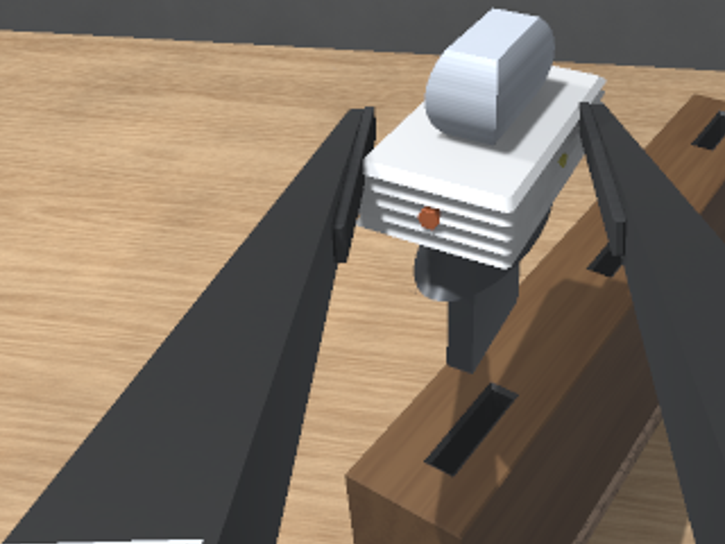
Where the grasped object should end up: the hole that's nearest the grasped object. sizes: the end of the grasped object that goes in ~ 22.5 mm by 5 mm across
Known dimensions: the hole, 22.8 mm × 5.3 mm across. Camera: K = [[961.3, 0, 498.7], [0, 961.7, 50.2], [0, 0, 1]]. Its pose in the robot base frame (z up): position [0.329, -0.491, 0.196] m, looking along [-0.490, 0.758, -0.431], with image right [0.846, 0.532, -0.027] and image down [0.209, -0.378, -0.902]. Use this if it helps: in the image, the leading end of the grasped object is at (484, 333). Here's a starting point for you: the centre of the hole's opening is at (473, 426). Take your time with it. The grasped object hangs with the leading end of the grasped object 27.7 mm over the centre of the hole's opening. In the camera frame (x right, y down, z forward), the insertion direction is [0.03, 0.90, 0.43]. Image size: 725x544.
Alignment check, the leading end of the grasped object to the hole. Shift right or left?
Left
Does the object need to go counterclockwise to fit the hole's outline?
No
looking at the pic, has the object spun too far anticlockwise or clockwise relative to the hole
anticlockwise
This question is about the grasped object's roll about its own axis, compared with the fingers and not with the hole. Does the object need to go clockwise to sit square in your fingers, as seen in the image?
No
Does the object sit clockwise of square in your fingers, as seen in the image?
Yes
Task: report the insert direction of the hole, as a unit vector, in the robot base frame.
[0.00, 0.00, -1.00]
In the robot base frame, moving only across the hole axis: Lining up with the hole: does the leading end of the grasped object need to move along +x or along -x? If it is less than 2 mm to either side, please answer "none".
-x
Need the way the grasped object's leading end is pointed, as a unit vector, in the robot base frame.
[-0.05, -0.04, -1.00]
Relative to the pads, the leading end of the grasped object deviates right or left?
Left
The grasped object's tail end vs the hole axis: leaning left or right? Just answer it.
Right
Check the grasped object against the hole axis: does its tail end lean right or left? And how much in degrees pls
4 degrees right
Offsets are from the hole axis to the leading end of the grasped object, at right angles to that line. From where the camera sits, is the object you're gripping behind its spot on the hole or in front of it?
In front
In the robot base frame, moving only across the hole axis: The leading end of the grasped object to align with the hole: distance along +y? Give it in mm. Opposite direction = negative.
+1.1
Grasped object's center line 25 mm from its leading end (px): (487, 224)
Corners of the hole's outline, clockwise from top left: (492, 386), (513, 395), (452, 471), (430, 460)
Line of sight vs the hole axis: 43 degrees
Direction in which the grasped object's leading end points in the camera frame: [-0.03, 0.90, 0.43]
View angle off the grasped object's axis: 48 degrees
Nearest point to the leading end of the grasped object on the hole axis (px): (467, 321)
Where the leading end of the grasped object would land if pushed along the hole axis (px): (488, 439)
